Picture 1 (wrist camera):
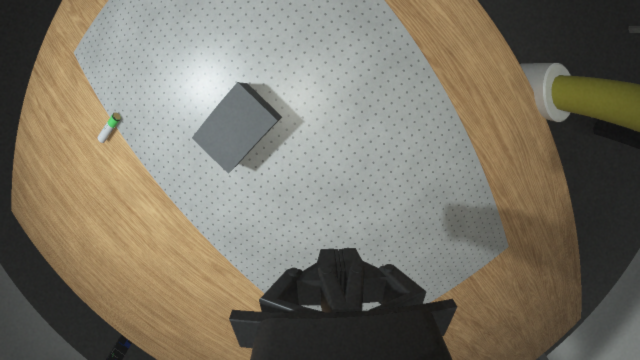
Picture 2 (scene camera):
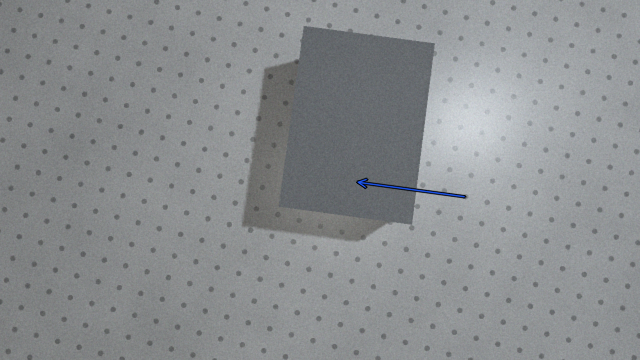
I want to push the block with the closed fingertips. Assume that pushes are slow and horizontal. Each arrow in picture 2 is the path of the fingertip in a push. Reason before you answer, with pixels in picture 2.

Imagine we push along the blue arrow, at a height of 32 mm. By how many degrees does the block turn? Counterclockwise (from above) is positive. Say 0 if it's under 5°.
Center of mass: (353, 131)
Path: (464, 196) to (358, 182)
Looking along the push, its line passes 24 mm left of the center of mass.
Pushing on the left turns it clockwise.
Answer: -36
